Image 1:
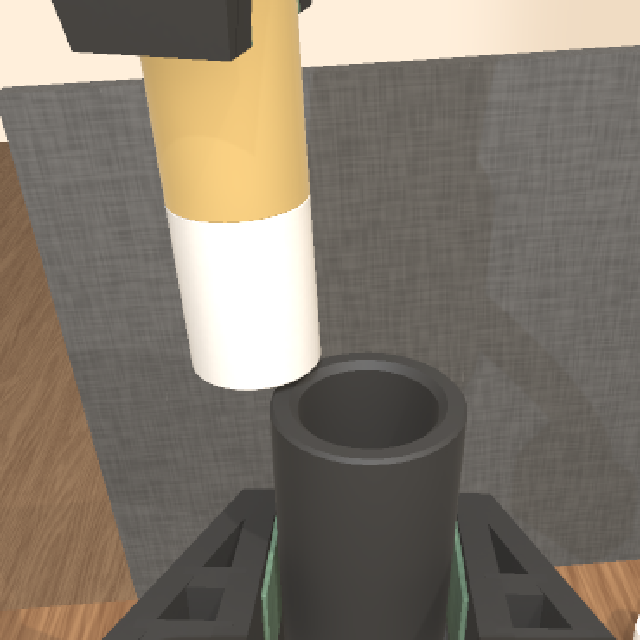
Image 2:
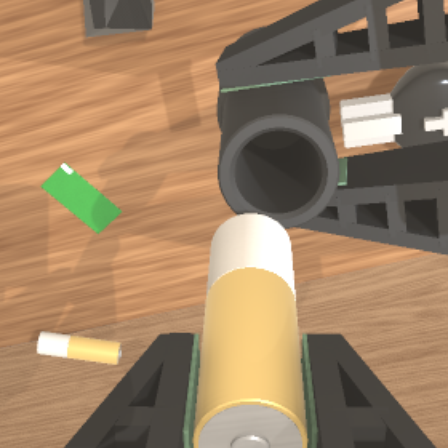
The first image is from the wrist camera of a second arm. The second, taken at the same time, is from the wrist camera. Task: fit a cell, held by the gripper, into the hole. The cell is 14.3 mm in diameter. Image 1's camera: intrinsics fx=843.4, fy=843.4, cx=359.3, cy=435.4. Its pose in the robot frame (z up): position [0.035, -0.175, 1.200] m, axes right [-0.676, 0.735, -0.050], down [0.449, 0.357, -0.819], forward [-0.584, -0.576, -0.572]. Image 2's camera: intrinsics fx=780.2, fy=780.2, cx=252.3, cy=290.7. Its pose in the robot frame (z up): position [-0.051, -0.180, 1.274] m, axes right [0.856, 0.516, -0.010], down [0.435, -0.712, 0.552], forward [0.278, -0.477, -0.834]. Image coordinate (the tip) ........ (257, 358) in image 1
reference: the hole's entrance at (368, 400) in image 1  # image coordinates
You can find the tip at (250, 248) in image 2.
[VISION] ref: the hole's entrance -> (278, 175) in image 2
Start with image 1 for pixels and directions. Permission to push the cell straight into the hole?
No. Tilt the cell's tail end 2 degrees right, pivoting on its tip. Shift the cell 11.9 mm right and 8.1 mm toward the camera. Then push it straight in.

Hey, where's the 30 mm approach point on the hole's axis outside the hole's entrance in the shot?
(374, 105)

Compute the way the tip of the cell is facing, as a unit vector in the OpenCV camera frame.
[0.03, 0.81, 0.58]

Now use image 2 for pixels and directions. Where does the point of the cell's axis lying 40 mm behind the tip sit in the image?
(250, 393)

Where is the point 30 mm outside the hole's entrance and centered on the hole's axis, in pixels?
(285, 255)

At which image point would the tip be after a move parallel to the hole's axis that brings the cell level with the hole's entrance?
(250, 246)

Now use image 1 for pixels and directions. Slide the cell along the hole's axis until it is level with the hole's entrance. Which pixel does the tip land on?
(257, 363)
